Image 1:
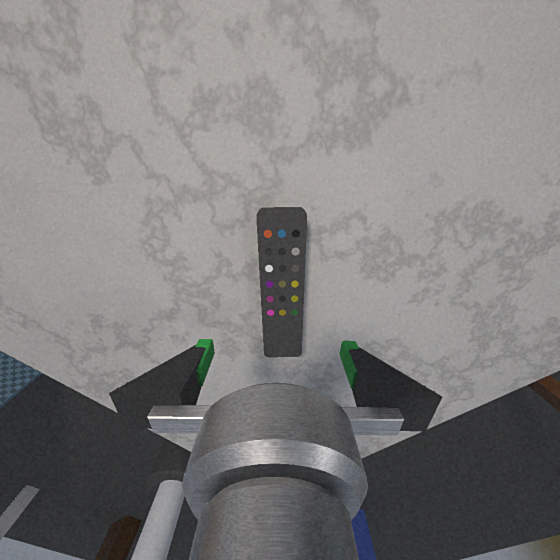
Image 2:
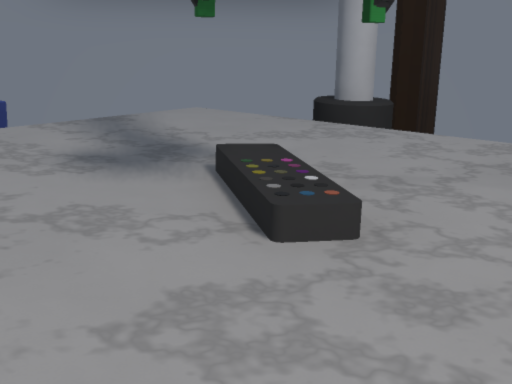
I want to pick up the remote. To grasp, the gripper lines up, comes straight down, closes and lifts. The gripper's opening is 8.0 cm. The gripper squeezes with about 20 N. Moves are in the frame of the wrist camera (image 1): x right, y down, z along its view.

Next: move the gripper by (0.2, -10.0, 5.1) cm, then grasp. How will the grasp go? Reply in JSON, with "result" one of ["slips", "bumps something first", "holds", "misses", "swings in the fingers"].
{"result": "holds"}

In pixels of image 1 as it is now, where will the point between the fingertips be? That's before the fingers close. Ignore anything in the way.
(280, 214)

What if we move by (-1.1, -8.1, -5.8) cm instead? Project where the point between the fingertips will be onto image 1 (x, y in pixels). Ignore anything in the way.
(246, 176)

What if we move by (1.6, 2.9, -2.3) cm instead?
(306, 414)
